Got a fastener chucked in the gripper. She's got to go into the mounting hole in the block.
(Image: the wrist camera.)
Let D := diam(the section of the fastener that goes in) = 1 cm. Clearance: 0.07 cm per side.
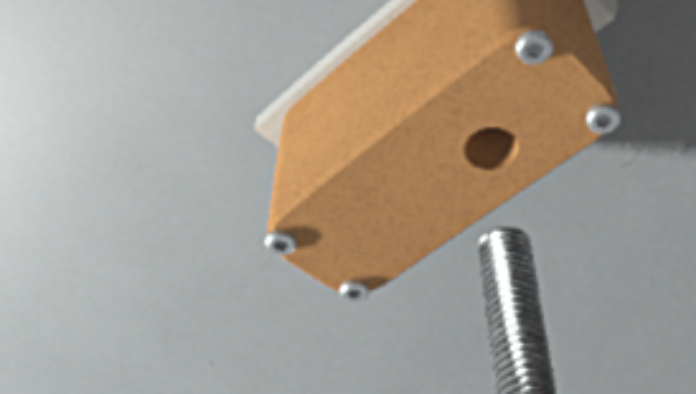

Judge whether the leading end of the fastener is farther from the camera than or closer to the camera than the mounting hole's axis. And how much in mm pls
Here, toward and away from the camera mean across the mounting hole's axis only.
0.6 mm farther
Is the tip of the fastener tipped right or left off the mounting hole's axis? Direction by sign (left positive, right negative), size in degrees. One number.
0
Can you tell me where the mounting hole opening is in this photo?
(491, 148)
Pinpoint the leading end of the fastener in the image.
(504, 244)
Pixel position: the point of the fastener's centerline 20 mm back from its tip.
(516, 326)
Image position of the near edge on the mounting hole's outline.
(487, 127)
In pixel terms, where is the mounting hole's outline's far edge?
(493, 169)
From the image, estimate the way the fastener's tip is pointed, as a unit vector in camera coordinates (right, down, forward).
[-0.14, -0.73, 0.67]
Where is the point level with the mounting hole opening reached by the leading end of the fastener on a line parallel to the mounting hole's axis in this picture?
(491, 151)
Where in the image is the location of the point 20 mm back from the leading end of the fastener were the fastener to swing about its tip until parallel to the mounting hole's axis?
(516, 326)
